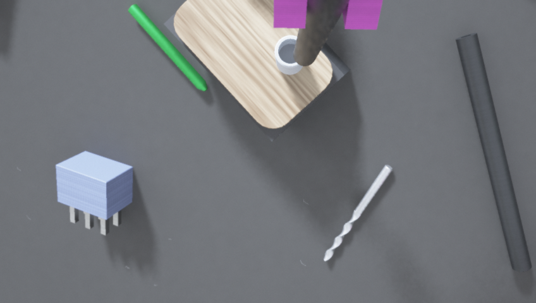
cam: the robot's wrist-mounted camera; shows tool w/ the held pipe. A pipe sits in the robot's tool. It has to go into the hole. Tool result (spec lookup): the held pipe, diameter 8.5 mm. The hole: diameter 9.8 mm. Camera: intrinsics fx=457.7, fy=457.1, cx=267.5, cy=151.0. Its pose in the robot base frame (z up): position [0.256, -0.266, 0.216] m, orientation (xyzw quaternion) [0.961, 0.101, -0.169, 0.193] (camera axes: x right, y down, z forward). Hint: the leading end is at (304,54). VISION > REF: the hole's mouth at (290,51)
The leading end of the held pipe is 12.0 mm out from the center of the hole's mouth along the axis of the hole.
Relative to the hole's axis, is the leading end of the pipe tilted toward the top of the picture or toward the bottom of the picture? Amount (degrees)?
1 degree up
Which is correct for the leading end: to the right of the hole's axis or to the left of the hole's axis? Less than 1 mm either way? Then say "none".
Right
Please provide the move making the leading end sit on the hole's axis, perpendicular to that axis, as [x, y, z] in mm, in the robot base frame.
[-5.6, 2.4, 0.6]
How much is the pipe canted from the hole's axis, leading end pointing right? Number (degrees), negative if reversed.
-1
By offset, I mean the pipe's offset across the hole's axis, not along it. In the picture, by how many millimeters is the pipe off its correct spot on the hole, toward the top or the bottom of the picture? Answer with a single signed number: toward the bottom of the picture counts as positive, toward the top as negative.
+3 mm
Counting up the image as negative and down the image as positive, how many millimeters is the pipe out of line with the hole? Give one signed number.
+3 mm
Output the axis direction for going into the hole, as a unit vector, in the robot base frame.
[-0.26, -0.36, -0.89]
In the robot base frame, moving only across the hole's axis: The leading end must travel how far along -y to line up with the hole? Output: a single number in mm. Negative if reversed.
-2
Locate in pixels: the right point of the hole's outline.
(303,51)
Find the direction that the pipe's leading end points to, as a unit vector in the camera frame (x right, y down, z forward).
[0.02, -0.05, 1.00]
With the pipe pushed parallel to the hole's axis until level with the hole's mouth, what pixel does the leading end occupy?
(303,59)
